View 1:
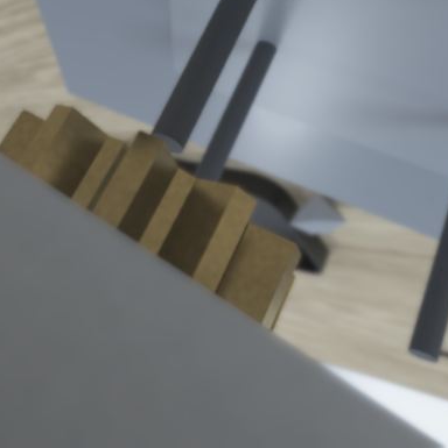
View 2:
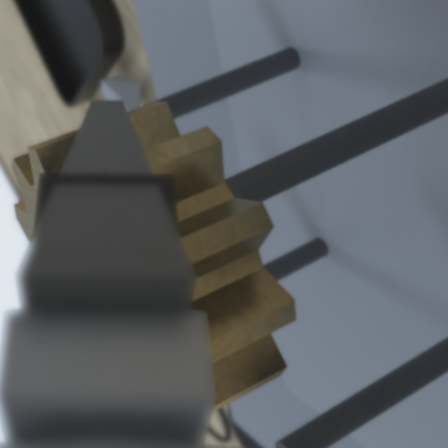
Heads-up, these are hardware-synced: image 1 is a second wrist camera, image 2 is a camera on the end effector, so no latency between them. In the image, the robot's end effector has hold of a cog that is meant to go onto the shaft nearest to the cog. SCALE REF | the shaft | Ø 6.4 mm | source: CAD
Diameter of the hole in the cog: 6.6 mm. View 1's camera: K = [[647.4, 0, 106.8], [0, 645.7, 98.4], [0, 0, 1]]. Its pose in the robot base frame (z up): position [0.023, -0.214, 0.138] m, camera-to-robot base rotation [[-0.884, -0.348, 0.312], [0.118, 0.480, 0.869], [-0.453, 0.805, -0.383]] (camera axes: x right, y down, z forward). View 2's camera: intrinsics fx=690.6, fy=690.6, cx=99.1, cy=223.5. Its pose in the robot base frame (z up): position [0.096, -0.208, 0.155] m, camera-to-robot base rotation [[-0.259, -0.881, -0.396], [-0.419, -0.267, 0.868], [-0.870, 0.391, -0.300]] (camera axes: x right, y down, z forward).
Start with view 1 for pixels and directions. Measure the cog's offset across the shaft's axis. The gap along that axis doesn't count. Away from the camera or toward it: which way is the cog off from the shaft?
toward
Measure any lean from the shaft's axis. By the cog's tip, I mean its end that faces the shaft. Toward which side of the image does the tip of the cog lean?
Right
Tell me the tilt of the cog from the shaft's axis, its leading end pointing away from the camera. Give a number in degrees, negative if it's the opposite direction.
0
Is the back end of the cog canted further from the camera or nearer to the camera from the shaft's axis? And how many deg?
0 degrees
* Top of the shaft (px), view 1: (166, 143)
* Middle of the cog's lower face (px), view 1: (150, 198)
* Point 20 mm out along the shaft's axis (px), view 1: (113, 247)
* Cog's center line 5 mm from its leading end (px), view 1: (135, 226)
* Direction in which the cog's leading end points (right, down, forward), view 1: [0.49, -0.79, 0.38]
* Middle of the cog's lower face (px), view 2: (195, 245)
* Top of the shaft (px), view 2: (231, 196)
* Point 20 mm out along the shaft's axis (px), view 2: (133, 241)
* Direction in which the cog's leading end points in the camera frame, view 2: [0.88, -0.36, 0.32]
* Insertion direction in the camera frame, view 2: [0.87, -0.39, 0.30]
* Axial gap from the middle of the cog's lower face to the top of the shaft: 12 mm
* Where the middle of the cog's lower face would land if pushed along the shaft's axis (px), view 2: (251, 218)
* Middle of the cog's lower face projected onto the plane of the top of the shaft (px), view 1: (181, 137)
